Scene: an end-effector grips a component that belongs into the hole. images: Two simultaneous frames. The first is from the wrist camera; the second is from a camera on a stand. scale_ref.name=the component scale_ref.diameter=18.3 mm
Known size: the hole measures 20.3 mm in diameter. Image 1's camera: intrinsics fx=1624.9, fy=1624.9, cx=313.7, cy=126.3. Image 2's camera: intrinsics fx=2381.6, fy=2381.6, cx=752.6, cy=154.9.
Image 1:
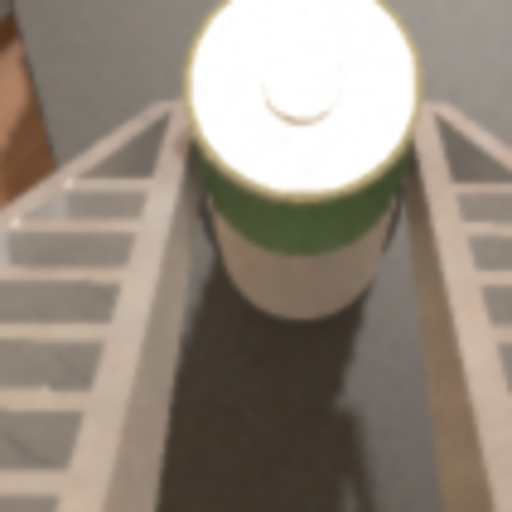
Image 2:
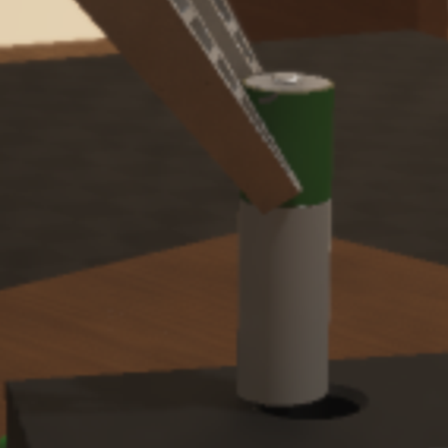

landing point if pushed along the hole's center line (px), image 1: [301, 242]
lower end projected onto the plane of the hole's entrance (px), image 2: [282, 400]
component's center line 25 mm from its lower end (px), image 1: [302, 194]
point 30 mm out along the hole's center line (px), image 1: [300, 129]
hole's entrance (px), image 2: [310, 400]
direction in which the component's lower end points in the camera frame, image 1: [-0.01, 0.25, 0.97]
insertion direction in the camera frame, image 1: [-0.01, 0.25, 0.97]
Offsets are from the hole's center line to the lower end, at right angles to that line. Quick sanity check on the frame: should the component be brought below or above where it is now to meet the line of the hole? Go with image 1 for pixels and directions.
Above
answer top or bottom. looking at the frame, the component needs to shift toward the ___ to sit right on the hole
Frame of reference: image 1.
top
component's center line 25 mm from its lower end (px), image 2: [284, 275]
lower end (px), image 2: [282, 392]
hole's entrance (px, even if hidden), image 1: [299, 193]
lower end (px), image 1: [301, 239]
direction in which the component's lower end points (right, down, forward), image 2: [-0.06, 0.97, 0.22]
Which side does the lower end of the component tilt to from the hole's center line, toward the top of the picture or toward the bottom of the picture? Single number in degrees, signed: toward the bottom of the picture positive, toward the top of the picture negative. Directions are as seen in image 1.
0
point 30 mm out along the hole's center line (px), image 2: [313, 260]
